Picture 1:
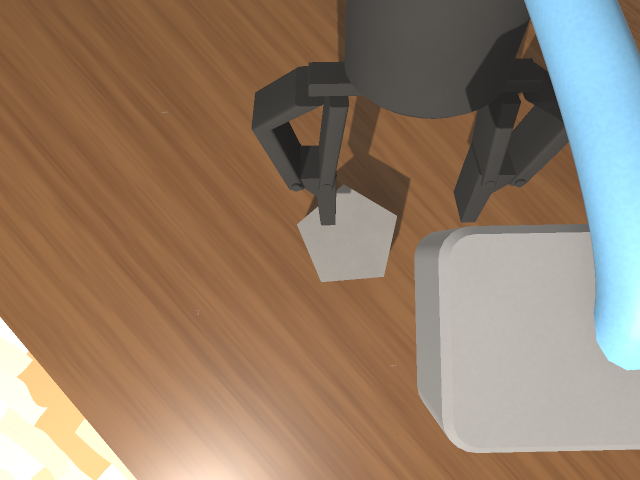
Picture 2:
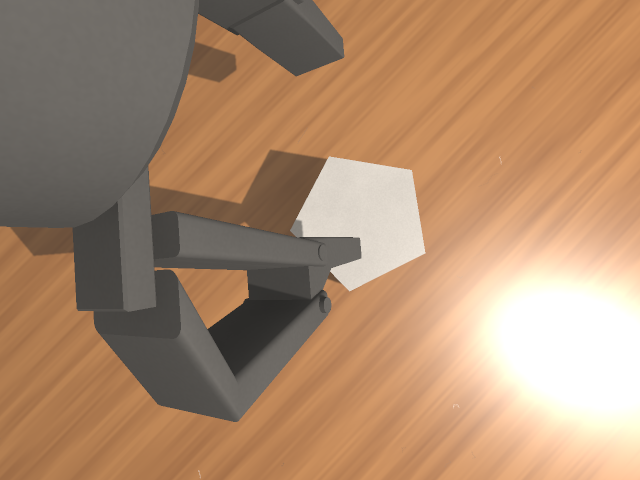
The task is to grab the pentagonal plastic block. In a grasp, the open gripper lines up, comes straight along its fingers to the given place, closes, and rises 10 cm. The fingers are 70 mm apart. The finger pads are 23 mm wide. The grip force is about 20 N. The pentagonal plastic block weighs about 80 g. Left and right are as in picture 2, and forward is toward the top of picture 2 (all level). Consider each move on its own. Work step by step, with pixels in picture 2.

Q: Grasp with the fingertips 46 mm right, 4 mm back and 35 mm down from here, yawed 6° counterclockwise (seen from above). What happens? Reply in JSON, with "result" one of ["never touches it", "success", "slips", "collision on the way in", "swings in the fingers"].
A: Open fingertips: (401, 113) and (430, 250)
Their height above the table: 20 mm
Way in: a finger hits the pentagonal plastic block at (395, 268).
Answer: {"result": "collision on the way in"}

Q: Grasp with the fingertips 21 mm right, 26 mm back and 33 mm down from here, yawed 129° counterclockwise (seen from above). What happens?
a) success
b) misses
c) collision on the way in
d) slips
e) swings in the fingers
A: Open fingertips: (315, 274) and (419, 177)
Their height above the table: 22 mm
Way in: clear.
The fingers overlap it by 22 mm from their tips.
Width at the pads: 58 mm
Once gripped, the pads press on it head-on.
Weight: about 80 g
Center of mass: (357, 223)
The pads can hold that.
Answer: a

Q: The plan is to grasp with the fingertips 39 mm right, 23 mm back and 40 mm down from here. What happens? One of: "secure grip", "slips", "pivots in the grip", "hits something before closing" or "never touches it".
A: Open fingertips: (394, 152) and (406, 288)
Their height above the table: 14 mm
Way in: clear.
The fingers overlap it by 31 mm from their tips.
Width at the pads: 56 mm
Once gripped, the pads press on it about 20° from head-on.
Weight: about 80 g
Center of mass: (357, 223)
The pads can hold that.
Answer: secure grip

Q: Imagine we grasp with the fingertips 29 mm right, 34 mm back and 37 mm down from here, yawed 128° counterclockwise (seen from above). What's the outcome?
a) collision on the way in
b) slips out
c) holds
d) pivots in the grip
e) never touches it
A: Open fingertips: (331, 289) and (432, 194)
Their height above the table: 17 mm
Way in: clear.
The fingers overlap it by 23 mm from their tips.
Width at the pads: 53 mm
Once gripped, the pads press on it about 20° from head-on.
Weight: about 80 g
Center of mass: (357, 223)
The pads can hold that.
Answer: c

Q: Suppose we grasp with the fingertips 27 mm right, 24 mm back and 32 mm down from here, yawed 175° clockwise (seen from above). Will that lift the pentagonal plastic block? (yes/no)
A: Open fingertips: (367, 149) and (392, 290)
Their height above the table: 23 mm
Way in: clear.
The fingers overlap it by 19 mm from their tips.
Width at the pads: 54 mm
Once gripped, the pads press on it about 20° from head-on.
Weight: about 80 g
Center of mass: (357, 223)
The pads can hold that.
Answer: yes
